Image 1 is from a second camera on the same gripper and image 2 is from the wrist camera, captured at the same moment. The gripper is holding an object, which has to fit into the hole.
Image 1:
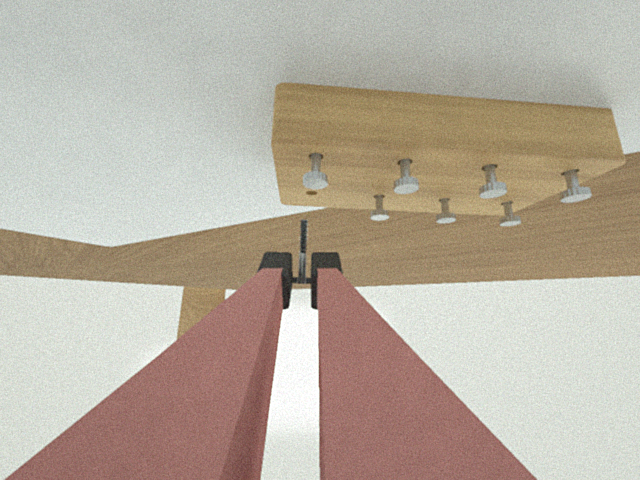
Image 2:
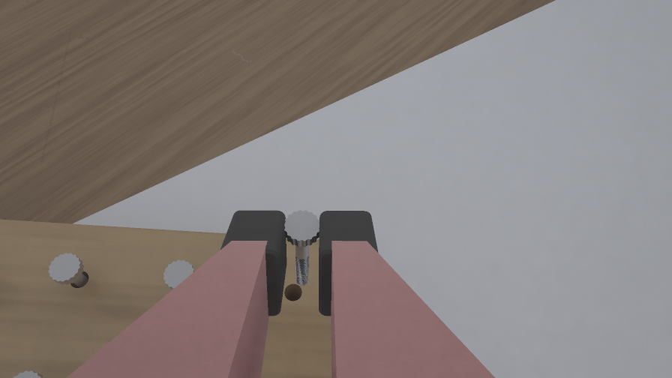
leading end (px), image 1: (304, 219)
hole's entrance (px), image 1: (311, 193)
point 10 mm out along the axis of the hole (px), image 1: (310, 217)
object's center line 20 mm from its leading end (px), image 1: (302, 272)
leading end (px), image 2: (302, 280)
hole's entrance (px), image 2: (293, 292)
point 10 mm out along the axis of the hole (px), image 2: (291, 279)
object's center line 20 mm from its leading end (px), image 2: (302, 235)
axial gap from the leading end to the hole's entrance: 11.3 mm
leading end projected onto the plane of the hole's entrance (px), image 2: (302, 294)
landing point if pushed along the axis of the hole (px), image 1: (305, 192)
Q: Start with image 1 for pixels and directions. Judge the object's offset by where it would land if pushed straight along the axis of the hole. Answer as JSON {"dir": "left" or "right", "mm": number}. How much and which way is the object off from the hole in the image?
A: {"dir": "left", "mm": 2.5}
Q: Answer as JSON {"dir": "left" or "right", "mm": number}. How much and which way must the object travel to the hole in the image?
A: {"dir": "right", "mm": 2.5}
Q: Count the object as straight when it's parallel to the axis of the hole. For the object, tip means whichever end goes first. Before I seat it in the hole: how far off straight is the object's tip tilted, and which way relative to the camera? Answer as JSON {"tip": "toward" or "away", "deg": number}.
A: {"tip": "toward", "deg": 7}
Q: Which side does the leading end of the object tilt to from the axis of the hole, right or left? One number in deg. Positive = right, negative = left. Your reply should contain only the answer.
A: 0
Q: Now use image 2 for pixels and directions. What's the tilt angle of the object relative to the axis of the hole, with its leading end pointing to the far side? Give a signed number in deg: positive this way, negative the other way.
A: -7
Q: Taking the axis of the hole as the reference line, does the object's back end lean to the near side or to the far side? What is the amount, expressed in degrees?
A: far side, 7°
